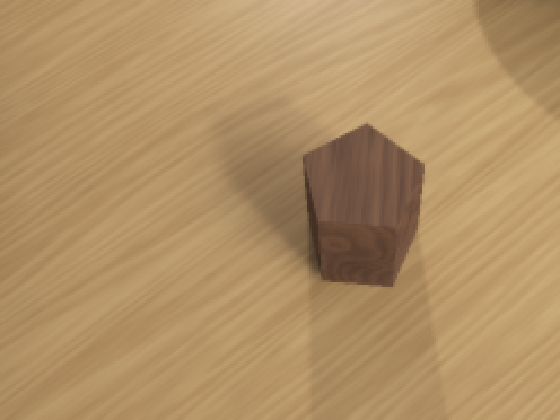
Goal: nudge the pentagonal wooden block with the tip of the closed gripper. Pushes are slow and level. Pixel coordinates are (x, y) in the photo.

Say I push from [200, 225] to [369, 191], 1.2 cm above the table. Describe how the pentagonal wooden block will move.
It slides, and turns clockwise by about 65° (seen from above).
